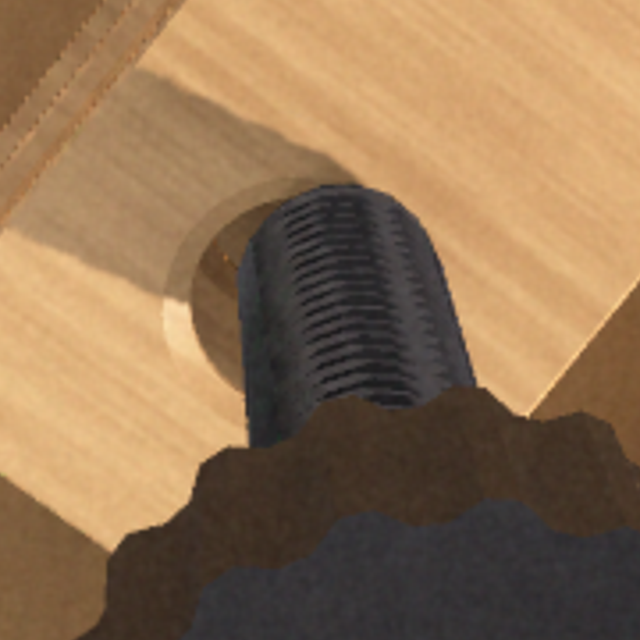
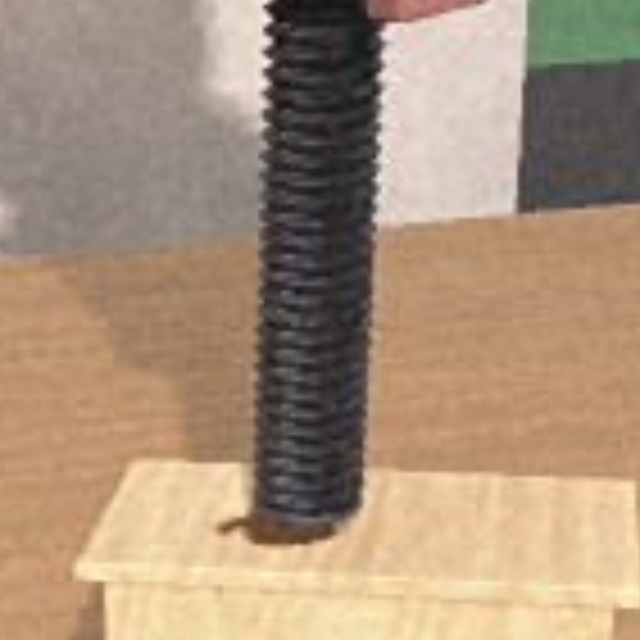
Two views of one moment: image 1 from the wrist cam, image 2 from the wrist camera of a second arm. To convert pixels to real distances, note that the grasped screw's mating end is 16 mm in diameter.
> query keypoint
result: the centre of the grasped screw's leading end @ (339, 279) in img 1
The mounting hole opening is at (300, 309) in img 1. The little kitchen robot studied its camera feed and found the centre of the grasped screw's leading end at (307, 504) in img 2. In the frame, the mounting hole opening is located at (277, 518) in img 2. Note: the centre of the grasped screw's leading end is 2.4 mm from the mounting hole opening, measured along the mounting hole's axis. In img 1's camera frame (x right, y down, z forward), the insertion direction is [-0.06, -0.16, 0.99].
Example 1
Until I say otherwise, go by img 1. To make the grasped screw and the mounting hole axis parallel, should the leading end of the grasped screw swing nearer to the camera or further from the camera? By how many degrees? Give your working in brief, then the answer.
Leading end at (339, 279)
50 mm back along its center line: (391, 556)
If it were straight, that would be at (352, 558)
The difference has a component of 0.1 px further from the camera
At about 16.02 px/mm, that's 0.1 / 16.02 = 0.0 mm
Its back end leans asin(0.0 / 50) = 0° that way
Answer: 0°

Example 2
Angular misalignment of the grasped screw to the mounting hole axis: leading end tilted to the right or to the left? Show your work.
Leading end at (339, 279)
50 mm back along its center line: (391, 556)
If it were straight, that would be at (352, 558)
The difference has a component of 39.0 px to the right
At about 16.99 px/mm, that's 39.0 / 16.99 = 2.3 mm
Its back end leans asin(2.3 / 50) = 3° that way, so its leading end points to the left
Answer: Left

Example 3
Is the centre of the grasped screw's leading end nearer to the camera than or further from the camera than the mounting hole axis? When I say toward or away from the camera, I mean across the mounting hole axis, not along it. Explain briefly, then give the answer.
Img 1: leading end at (339, 279), mounting hole at (300, 309)
Img 2: leading end at (307, 504), mounting hole at (277, 518)
Let g be the gap along the axis, d the offset away from img 1's camera, and s the offset to the right in img 1
s ≈ 3.1 mm
In img 1 it looks -2.2 mm out along the axis: 0.33 g + 0.94 d - 0.02 s = -2.2
In img 2 it looks 1.9 mm out along the axis: 0.93 g - 0.19 d - 0.3 s = 1.9
Solving: g = 2.4 mm, d = -3.1 mm
Answer: Nearer

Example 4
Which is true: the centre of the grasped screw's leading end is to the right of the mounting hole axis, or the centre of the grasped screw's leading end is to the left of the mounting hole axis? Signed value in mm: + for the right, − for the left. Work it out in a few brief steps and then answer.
Leading end at (339, 279), mounting hole at (300, 309)
Gap along the axis ≈ 2.4 mm
Pushed straight in, it lands at (339, 269)
Its miss has a component of 39.4 px to the right
Scale that way ≈ 12.89 px/mm
Offset = 39.4 / 12.89 = 3.1 mm
Answer: 3.1
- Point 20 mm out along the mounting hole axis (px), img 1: (300, 405)
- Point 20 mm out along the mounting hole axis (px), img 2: (277, 380)
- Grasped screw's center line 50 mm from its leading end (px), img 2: (321, 141)
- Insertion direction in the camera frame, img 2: [0.00, 0.88, 0.47]
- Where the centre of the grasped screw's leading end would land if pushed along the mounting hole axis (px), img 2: (307, 520)

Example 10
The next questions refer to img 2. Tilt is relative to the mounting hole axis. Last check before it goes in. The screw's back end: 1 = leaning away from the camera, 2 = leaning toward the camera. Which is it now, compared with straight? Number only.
2

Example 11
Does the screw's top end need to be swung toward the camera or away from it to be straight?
The top end needs to be swung away from the camera.
